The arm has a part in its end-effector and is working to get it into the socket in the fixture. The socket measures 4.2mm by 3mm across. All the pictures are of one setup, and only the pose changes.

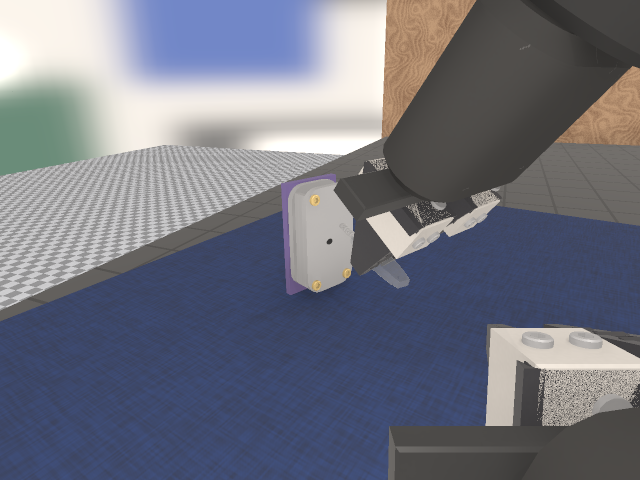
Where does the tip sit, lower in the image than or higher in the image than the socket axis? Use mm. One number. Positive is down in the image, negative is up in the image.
-10.2

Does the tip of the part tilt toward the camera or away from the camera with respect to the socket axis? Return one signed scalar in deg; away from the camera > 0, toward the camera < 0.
1
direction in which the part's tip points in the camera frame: [-0.50, -0.53, 0.68]
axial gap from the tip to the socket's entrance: 22.1 mm

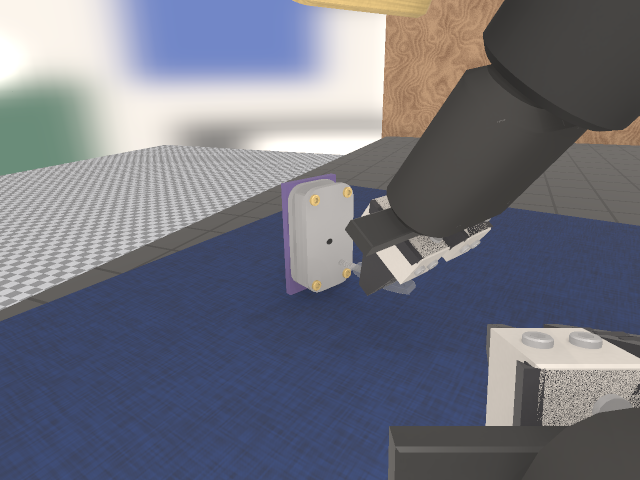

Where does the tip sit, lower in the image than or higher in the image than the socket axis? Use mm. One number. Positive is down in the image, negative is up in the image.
7.9

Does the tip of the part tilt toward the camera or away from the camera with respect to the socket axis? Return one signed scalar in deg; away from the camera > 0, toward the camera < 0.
2
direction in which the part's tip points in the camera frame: [-0.65, -0.21, 0.73]
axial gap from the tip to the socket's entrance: 12.2 mm

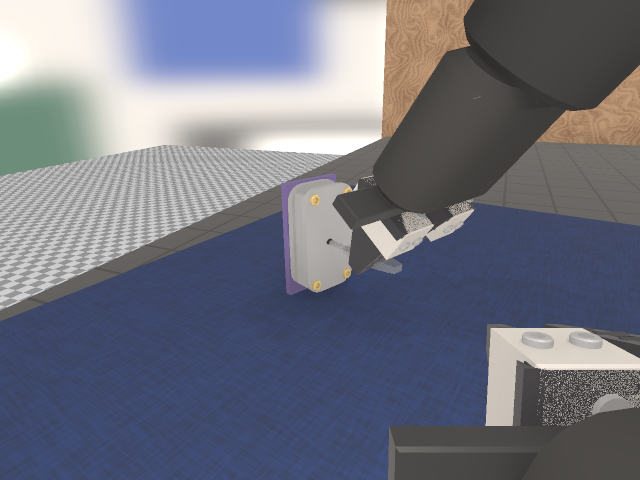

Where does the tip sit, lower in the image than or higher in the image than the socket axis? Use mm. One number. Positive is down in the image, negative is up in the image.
0.0

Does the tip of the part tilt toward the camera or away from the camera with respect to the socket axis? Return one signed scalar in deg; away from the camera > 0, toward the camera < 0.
0
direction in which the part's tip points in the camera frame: [-0.65, -0.26, 0.71]
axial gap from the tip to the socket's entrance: 1.7 mm

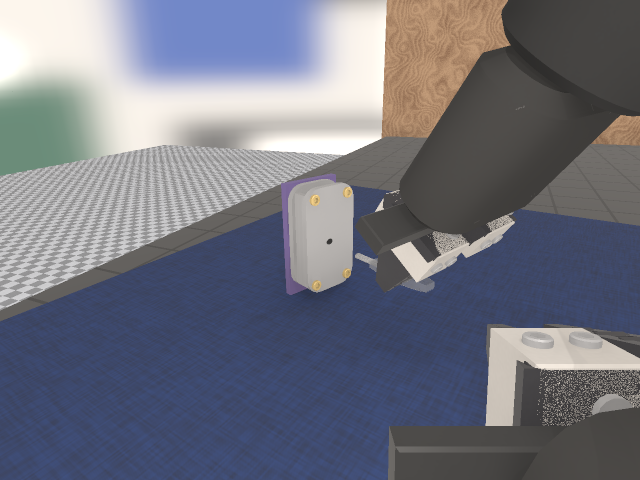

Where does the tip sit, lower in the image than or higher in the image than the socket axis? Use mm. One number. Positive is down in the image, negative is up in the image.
1.3

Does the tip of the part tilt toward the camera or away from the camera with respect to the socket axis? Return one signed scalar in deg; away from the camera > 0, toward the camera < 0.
3
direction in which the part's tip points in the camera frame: [-0.60, -0.26, 0.75]
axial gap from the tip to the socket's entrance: 21.7 mm

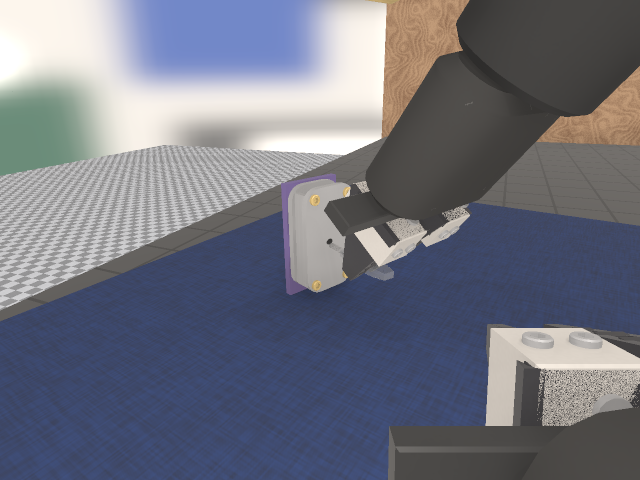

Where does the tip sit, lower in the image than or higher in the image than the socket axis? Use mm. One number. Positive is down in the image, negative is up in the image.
1.5

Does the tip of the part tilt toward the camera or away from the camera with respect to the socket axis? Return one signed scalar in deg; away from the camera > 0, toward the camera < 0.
7
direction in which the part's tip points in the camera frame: [-0.54, -0.29, 0.79]
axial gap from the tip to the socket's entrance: 2.2 mm
